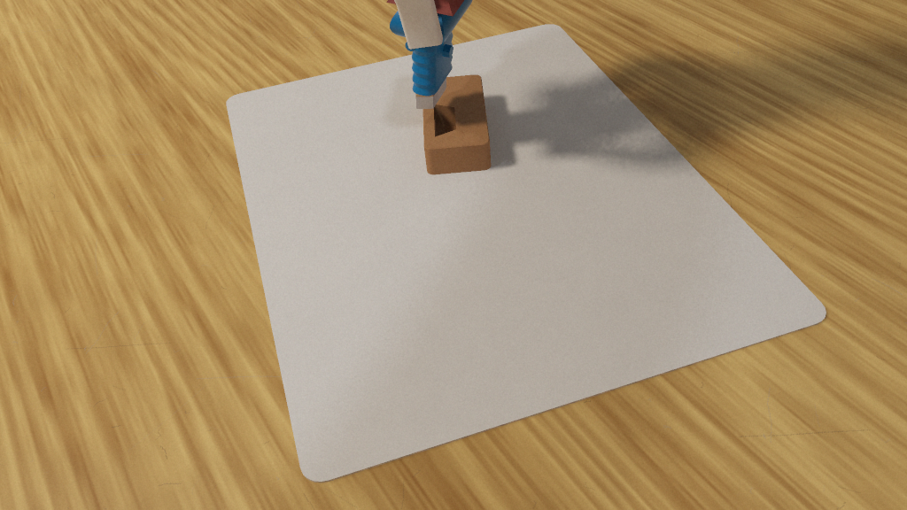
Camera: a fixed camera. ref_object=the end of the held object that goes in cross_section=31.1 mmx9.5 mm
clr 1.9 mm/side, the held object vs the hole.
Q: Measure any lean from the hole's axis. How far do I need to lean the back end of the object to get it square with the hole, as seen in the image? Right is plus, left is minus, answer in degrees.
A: -5°

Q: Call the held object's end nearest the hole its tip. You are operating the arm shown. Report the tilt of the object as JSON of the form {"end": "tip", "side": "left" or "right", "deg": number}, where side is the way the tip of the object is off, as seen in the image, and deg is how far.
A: {"end": "tip", "side": "left", "deg": 5}

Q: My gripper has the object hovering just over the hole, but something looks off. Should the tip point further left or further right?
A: Further right.

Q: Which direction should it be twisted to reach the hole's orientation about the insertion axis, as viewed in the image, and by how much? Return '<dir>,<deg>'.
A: counterclockwise,23

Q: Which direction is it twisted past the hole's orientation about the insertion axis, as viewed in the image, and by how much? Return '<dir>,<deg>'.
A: clockwise,23

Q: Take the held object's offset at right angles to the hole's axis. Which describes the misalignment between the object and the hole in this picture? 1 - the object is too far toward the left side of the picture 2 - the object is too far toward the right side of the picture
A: 1

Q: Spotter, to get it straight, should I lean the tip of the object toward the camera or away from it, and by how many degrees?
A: Toward the camera, 5°

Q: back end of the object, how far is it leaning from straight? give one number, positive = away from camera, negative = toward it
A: -5°

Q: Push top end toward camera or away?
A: away

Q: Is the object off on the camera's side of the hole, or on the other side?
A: the other side

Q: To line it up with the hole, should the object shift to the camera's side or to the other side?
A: the camera's side

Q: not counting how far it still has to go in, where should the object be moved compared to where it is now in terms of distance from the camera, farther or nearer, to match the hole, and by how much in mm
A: nearer, 8 mm
